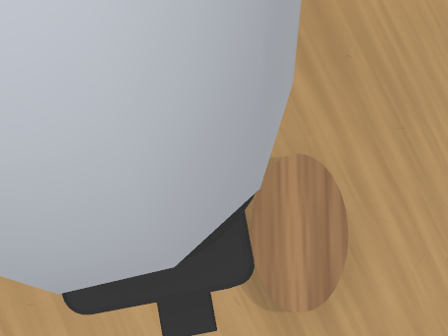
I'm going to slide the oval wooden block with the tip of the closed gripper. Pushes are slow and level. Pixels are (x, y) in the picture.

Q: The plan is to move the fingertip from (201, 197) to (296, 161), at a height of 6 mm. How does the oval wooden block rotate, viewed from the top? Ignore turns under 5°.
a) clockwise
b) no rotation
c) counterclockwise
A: a
